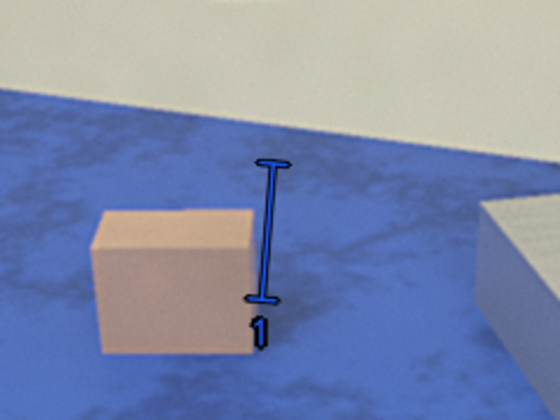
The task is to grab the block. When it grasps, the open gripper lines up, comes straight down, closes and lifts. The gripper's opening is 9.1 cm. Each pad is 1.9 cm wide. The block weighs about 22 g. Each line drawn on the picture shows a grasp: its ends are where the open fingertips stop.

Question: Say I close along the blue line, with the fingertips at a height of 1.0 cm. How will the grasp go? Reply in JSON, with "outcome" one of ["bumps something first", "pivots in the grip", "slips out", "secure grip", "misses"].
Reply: {"outcome": "bumps something first"}
